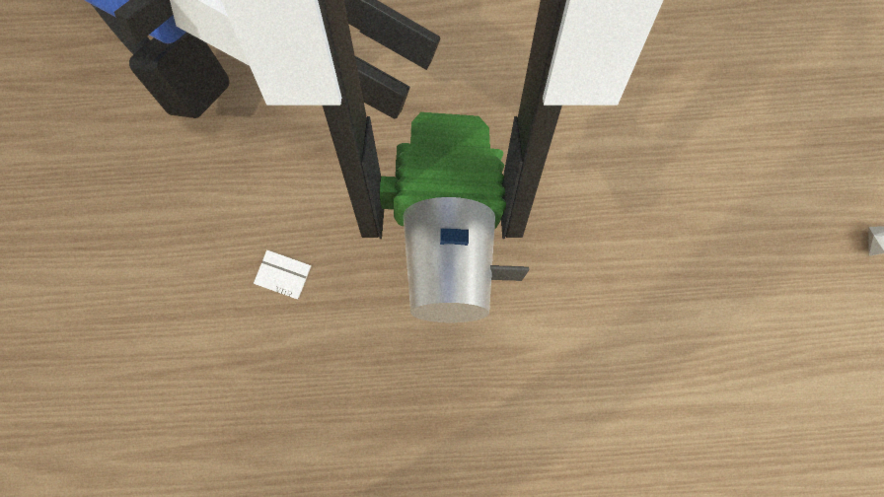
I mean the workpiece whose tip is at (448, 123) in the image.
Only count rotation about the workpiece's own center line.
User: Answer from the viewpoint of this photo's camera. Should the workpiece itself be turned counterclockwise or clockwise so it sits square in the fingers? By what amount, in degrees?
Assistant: Counterclockwise, 6°
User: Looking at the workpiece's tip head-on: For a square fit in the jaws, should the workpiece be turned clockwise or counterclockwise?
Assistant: Clockwise
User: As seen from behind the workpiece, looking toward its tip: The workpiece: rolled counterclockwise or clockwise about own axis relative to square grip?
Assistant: Clockwise
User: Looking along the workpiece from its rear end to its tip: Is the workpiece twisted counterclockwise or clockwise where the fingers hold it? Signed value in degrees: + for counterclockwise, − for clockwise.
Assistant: -6
